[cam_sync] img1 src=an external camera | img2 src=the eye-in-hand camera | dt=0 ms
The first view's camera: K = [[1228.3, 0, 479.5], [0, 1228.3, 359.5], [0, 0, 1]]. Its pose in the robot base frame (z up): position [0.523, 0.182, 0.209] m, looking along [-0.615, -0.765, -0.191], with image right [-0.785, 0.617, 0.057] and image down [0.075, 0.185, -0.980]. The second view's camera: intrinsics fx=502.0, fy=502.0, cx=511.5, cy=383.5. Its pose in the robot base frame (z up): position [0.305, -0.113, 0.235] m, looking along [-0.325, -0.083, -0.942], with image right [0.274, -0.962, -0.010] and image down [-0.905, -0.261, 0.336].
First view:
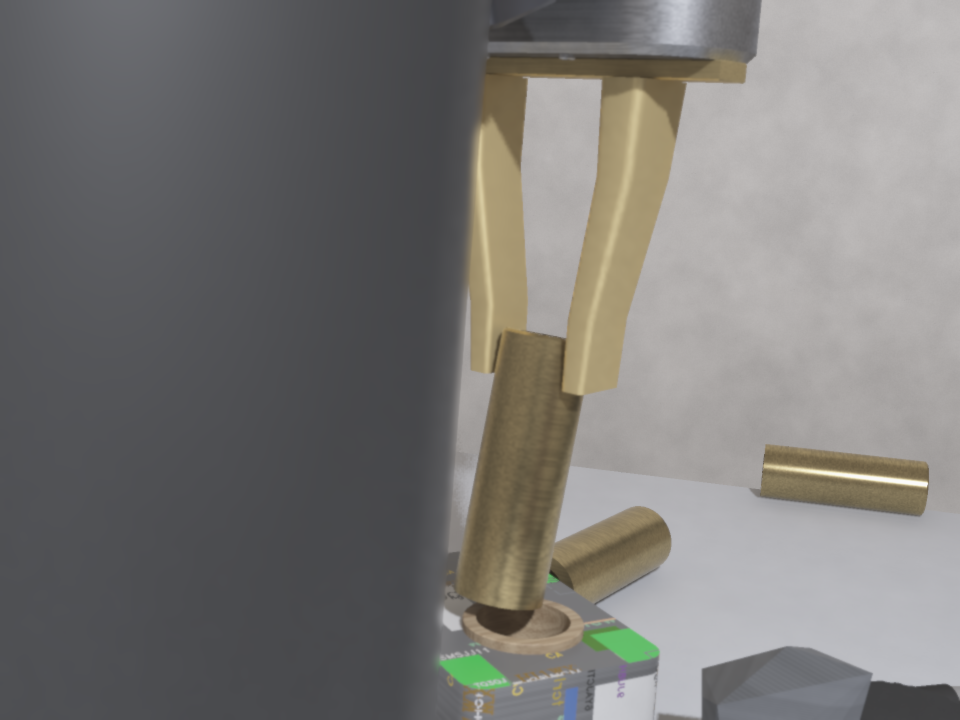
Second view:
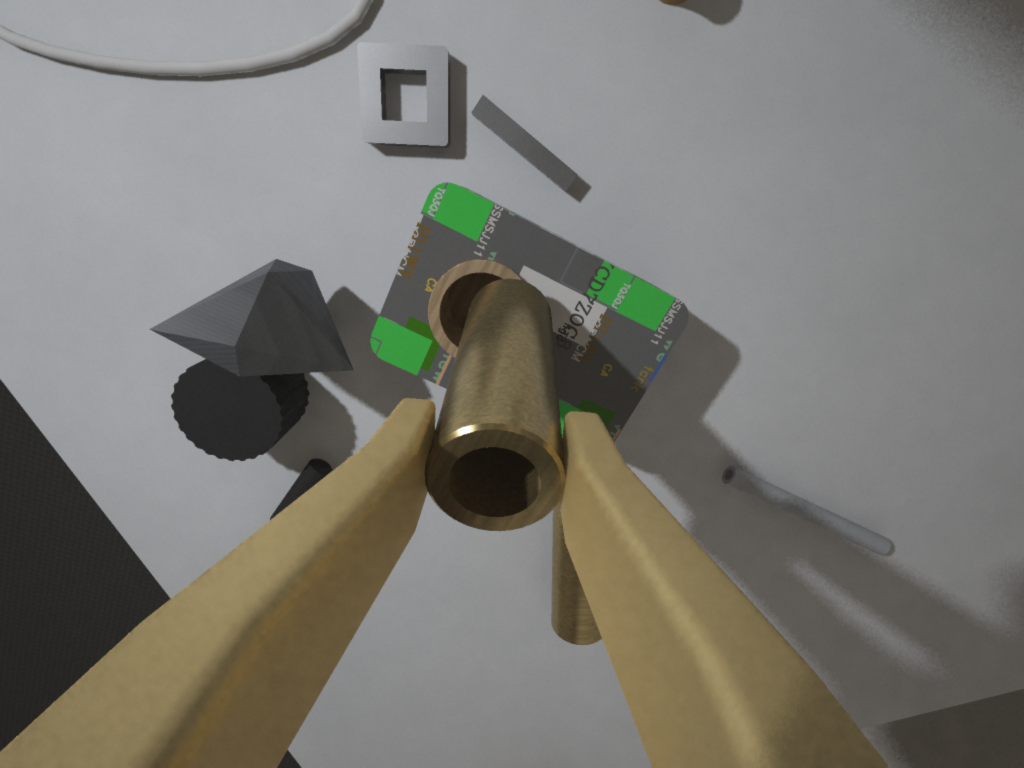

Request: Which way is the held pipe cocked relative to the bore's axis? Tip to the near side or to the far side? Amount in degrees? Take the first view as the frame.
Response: 9° to the near side
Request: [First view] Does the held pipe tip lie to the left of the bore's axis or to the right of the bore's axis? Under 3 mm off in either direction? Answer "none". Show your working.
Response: Tip at (498, 595), bore at (523, 619)
Gap along the axis ≈ 5.0 mm
Pushed straight in, it lands at (497, 609)
Its miss has a component of 26.7 px left
Scale that way ≈ 2.93 px/mm
Offset = 26.7 / 2.93 = 9.1 mm
=> Left
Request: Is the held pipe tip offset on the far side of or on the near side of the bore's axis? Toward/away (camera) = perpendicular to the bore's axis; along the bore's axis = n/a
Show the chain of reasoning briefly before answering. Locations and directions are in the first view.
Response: The first view: tip at (498, 595), bore at (523, 619)
The second view: tip at (510, 318), bore at (481, 314)
Let g be the gap along the axis, d the offset away from the first view's camera, and s the offset to the right in the first view
s ≈ -9.1 mm
In the first view it looks 7.1 mm out along the axis: 0.92 g + 0.39 d = 7.1
In the second view it looks 10.7 mm across the axis (right is positive): 0.79 d - 0.61 s = 10.7
Solving: g = 5.0 mm, d = 6.5 mm
=> Far side
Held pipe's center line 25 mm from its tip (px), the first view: (511, 524)
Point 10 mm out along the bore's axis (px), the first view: (525, 591)
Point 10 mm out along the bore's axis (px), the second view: (479, 320)
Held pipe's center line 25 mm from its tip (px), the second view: (507, 348)
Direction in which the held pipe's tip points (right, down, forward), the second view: [0.03, -0.51, 0.86]
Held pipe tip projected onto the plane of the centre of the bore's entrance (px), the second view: (510, 316)
